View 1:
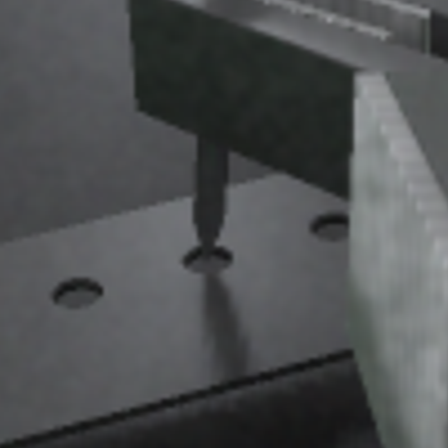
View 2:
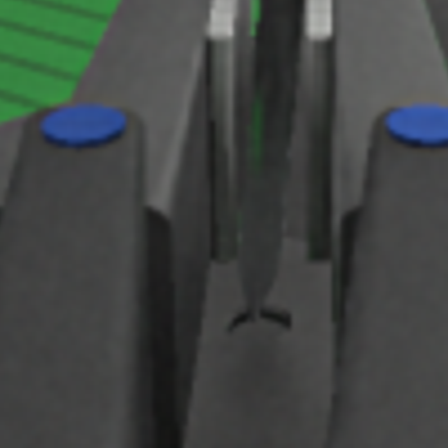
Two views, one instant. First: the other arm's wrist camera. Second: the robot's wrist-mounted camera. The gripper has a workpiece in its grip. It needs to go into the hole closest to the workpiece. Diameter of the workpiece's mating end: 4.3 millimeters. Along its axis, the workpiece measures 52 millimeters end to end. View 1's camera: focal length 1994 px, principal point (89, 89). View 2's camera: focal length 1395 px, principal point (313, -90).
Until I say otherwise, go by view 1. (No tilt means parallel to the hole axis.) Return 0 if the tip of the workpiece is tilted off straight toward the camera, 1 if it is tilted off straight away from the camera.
0

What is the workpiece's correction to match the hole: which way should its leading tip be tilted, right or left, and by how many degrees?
Right, 7 degrees
